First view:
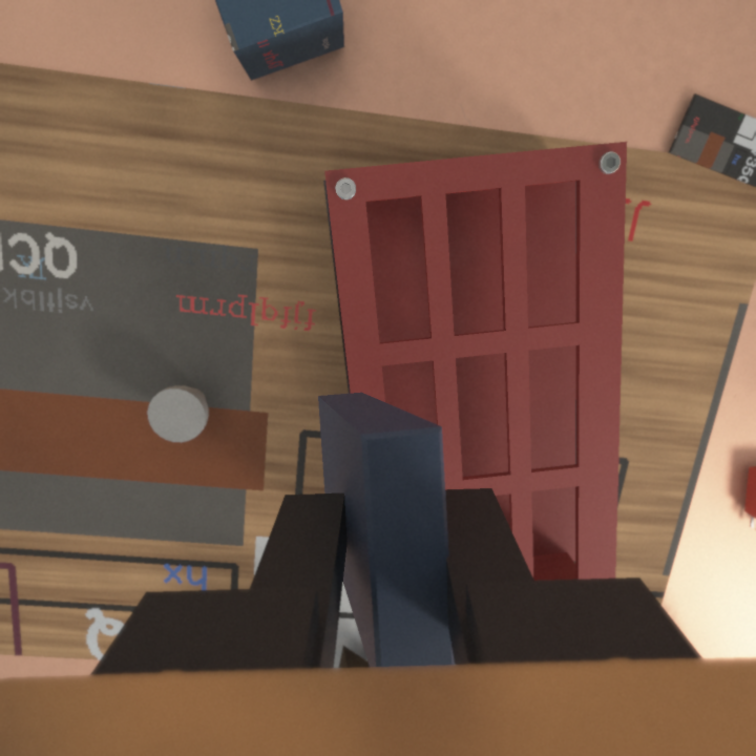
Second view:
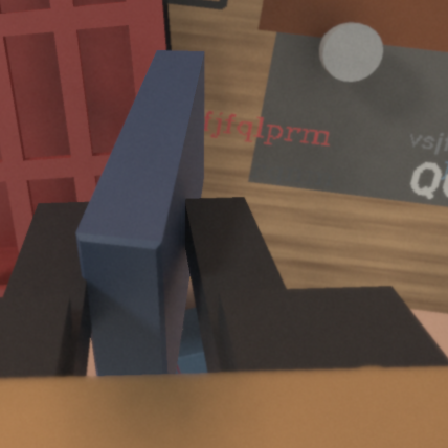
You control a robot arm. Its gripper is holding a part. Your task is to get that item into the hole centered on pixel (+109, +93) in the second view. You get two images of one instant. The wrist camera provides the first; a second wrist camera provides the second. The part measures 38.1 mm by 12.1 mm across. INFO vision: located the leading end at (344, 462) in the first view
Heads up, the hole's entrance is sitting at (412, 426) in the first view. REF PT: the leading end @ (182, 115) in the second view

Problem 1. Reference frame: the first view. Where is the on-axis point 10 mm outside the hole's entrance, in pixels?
(416, 437)

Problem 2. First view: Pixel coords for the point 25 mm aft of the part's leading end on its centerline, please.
(359, 485)

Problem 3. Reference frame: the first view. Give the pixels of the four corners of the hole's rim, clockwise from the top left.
(381, 365), (433, 360), (442, 482), (393, 487)

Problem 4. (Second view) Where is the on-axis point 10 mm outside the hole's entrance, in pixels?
(106, 102)

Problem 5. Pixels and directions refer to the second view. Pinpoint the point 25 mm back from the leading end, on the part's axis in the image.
(168, 169)

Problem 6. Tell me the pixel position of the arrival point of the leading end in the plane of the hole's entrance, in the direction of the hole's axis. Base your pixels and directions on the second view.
(178, 90)

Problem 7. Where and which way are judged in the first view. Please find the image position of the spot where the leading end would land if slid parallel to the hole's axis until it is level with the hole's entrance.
(345, 430)

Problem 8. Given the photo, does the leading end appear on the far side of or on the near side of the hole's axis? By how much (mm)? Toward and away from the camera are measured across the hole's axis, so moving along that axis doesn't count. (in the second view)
3 mm to the near side

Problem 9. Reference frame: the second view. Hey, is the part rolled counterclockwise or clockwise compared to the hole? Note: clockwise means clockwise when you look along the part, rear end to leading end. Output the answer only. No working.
clockwise

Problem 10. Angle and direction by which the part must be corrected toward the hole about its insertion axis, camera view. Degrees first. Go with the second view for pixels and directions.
3.5° counterclockwise

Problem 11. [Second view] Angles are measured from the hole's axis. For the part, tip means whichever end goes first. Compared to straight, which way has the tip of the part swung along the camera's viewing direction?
Toward the camera

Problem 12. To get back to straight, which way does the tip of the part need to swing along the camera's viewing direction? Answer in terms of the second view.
Away from the camera

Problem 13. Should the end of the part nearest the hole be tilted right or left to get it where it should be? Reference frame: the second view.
left

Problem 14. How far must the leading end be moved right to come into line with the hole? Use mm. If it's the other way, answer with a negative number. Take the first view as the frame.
+22
